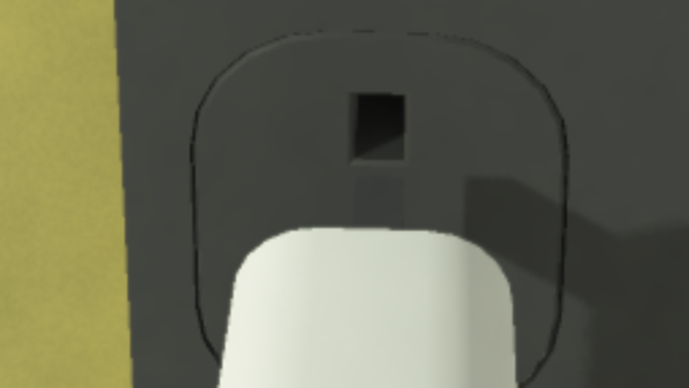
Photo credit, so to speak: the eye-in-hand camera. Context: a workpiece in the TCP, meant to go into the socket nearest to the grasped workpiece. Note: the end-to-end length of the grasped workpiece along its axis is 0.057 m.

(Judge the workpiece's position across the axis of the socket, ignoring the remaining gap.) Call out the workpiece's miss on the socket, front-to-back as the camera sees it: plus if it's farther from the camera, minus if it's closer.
+2.1 mm
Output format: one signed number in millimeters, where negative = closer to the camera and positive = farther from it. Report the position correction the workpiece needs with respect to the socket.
-2.1
